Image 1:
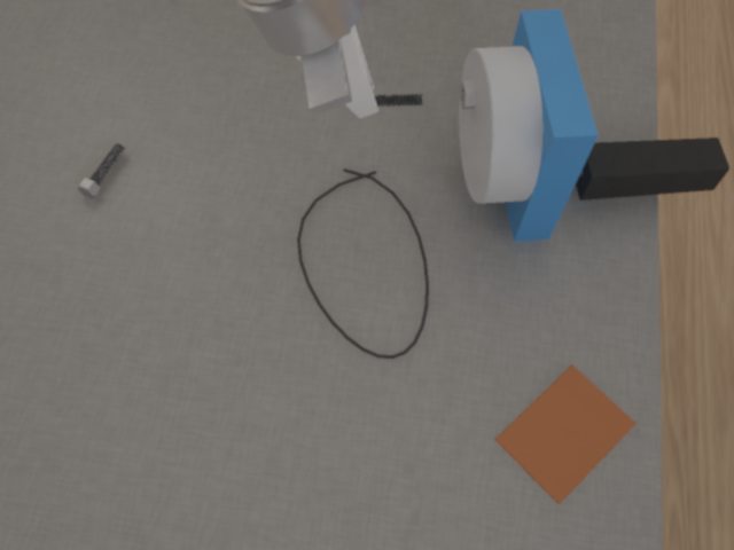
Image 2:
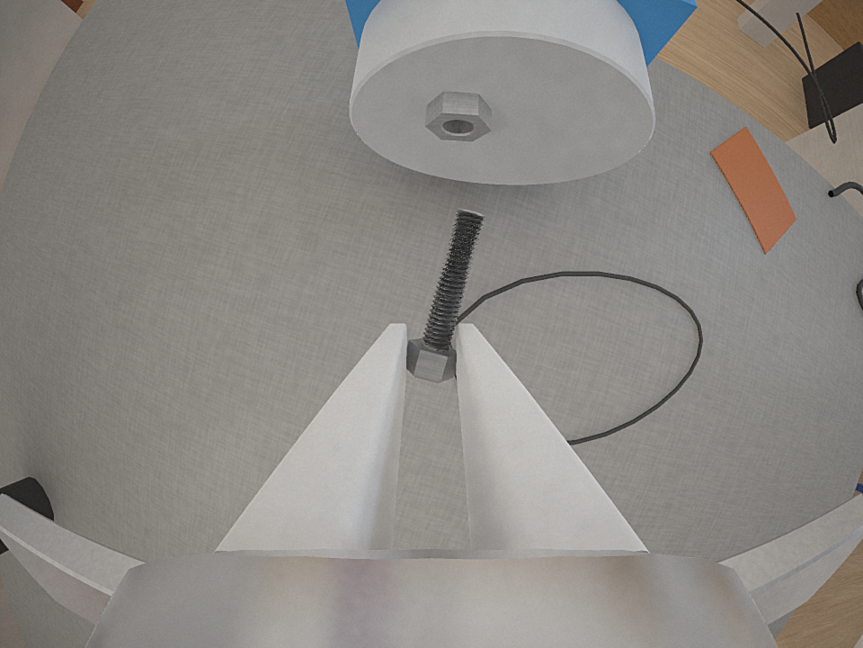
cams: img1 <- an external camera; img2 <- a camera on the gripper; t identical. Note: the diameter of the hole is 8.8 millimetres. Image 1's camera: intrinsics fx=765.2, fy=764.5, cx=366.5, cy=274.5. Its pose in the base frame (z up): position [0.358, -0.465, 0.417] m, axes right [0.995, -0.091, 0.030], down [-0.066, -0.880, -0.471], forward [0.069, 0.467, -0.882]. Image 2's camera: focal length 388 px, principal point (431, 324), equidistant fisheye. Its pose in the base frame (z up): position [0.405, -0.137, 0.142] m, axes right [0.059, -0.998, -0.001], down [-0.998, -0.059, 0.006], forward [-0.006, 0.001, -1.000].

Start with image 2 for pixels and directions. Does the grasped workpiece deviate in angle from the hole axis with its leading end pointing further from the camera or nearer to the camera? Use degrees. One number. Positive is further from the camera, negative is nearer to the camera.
-11
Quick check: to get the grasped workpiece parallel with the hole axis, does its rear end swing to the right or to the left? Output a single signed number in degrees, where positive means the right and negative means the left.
12
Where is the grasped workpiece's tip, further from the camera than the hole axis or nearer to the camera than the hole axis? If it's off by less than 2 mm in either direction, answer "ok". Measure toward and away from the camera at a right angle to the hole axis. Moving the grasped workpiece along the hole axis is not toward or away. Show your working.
Image 2: leading end at (471, 212), hole at (458, 128)
Image 1: leading end at (423, 99), hole at (462, 95)
Let g be the gap along the axis, d the offset away from image 2's camera, and s the offset to the right in image 2
s ≈ 4.4 mm
In image 2 it looks 21.5 mm out along the axis: 0.88 g + 0.48 d - 0.01 s = 21.5
In image 1 it looks 1.4 mm across the axis (down is positive): 0.7 d + 0.71 s = 1.4
Solving: g = 25.8 mm, d = -2.5 mm
=> nearer
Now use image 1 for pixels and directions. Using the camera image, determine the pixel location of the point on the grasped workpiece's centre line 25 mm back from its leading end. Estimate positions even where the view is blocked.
(384, 100)
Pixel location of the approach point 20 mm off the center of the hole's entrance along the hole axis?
(431, 96)
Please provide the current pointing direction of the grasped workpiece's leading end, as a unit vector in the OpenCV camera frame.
[0.98, 0.02, -0.20]
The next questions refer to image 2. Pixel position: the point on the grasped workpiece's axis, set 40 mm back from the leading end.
(431, 357)
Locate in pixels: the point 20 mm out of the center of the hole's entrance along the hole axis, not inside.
(455, 193)
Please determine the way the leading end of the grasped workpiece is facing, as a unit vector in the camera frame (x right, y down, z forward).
[0.26, -0.95, -0.20]
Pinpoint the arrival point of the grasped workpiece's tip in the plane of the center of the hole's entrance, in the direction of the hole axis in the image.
(474, 124)
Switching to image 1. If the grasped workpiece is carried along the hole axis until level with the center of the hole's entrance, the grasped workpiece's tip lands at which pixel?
(464, 97)
